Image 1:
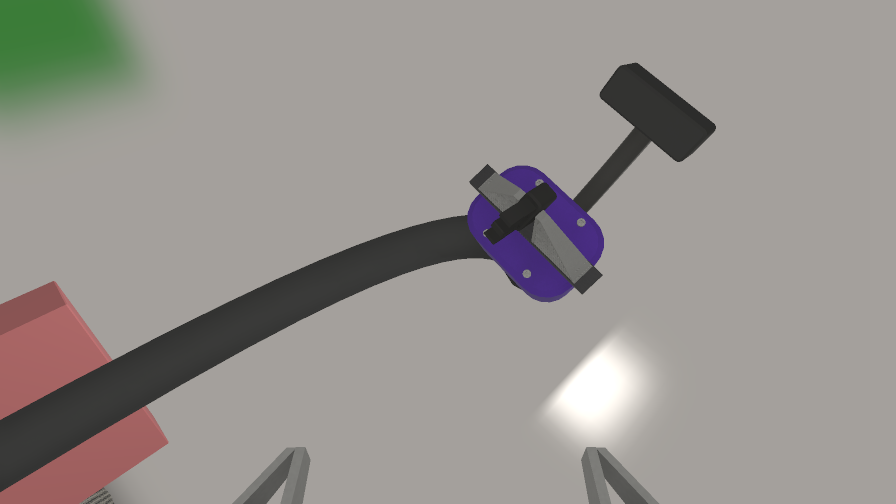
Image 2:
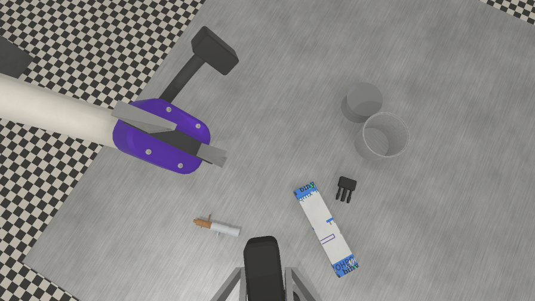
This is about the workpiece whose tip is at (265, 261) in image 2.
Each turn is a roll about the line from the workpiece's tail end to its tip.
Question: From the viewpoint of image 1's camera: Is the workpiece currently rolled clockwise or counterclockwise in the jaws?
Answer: clockwise
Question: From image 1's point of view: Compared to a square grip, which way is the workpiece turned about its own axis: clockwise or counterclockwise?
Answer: clockwise
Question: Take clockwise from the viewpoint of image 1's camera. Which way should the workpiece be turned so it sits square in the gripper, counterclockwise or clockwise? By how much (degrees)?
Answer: 7° counterclockwise
